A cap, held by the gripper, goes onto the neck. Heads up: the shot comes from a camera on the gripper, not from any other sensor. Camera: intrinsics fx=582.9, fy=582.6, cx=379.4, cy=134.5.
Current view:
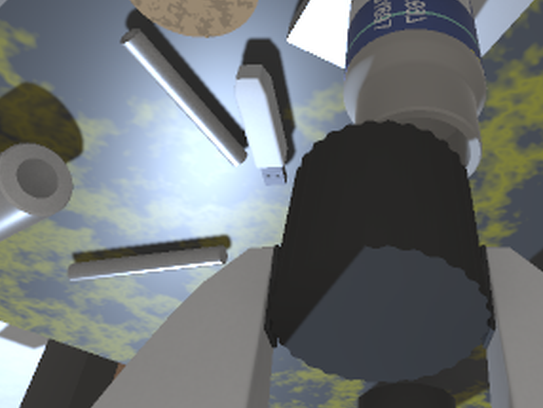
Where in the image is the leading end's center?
(381, 191)
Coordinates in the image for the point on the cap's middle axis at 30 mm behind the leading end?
(379, 313)
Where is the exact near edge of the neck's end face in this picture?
(417, 110)
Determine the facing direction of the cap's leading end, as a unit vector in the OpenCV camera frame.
[0.02, -0.60, 0.80]
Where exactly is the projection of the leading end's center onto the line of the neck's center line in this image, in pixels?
(419, 198)
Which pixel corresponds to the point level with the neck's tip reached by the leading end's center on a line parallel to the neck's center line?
(382, 149)
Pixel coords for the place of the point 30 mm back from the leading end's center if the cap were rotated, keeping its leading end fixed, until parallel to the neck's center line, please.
(380, 327)
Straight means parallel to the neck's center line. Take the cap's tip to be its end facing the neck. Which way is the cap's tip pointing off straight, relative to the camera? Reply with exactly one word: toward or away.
away
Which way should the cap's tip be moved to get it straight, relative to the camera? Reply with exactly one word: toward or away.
toward
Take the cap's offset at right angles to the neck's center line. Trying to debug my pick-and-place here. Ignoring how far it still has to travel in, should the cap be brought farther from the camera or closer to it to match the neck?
Farther
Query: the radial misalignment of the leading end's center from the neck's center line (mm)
8.2 mm
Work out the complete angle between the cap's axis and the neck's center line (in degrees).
8.1 degrees
